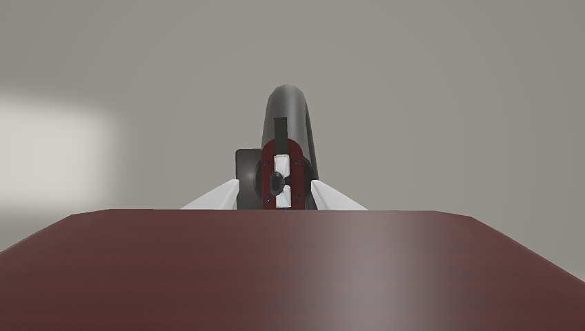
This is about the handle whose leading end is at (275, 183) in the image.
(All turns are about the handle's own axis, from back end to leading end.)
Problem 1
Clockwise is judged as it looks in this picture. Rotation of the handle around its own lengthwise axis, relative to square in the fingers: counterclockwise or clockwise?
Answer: clockwise

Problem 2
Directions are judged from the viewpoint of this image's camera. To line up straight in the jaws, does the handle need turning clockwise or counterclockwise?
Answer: counterclockwise

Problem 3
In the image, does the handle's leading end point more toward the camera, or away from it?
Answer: toward
